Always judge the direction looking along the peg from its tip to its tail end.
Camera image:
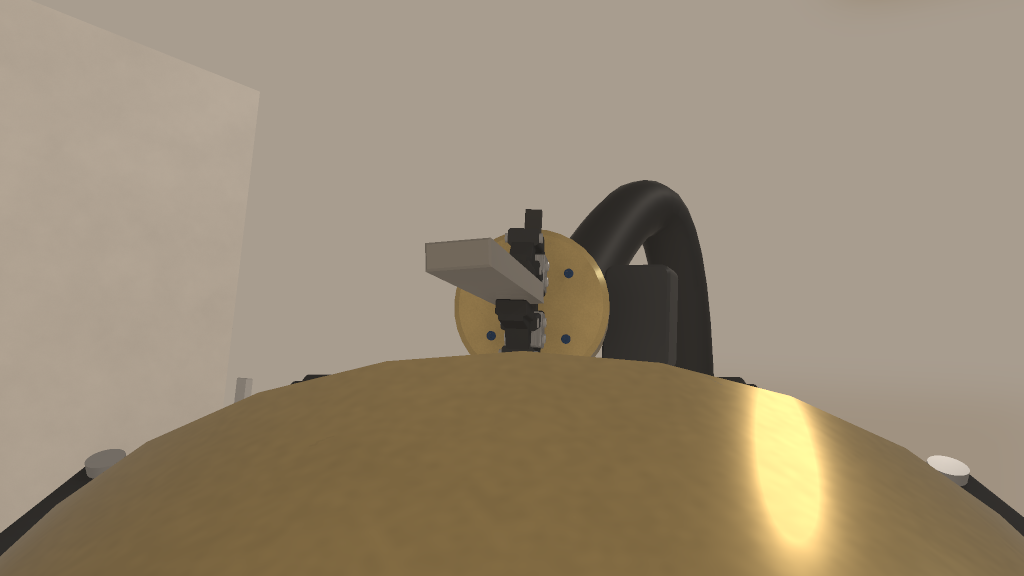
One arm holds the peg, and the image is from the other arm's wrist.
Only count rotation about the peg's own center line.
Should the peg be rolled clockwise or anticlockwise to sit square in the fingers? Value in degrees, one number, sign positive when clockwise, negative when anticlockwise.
5
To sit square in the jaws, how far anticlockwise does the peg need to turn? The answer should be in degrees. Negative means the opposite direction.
-5
